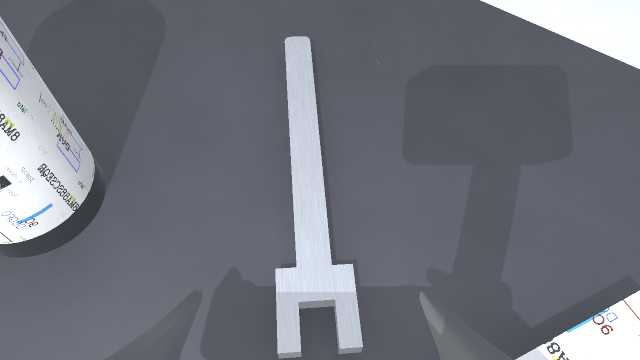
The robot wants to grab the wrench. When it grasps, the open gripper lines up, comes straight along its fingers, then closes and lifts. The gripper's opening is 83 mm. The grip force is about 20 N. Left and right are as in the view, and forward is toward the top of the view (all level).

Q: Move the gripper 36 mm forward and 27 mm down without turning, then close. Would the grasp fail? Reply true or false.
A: false

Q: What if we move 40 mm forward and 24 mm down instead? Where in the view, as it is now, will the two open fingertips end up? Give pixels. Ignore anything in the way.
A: (223, 229) and (399, 231)

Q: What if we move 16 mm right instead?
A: (244, 295) and (461, 296)
